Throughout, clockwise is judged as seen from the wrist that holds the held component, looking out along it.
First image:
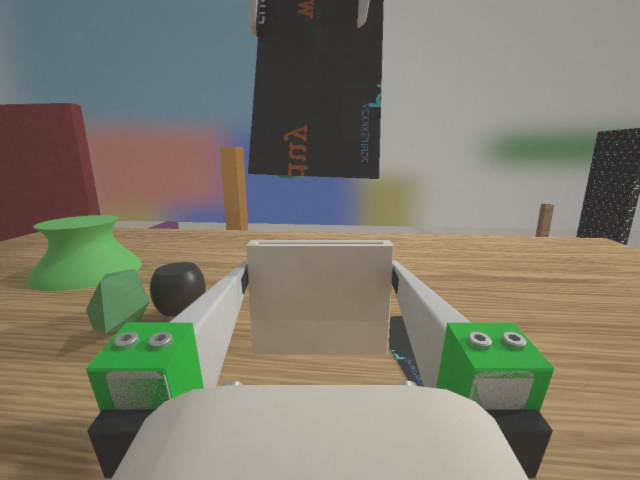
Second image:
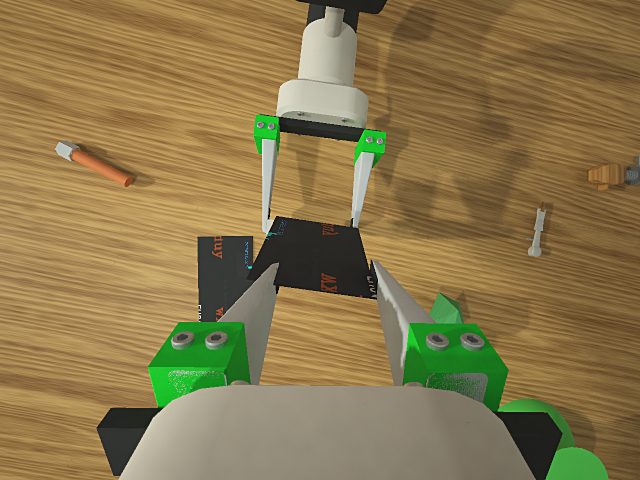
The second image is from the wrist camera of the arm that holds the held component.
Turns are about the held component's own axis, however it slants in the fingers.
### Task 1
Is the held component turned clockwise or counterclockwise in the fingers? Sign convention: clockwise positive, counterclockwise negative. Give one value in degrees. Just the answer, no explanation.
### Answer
9
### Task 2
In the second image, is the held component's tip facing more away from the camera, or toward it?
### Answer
away
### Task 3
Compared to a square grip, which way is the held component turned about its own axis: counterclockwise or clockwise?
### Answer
clockwise
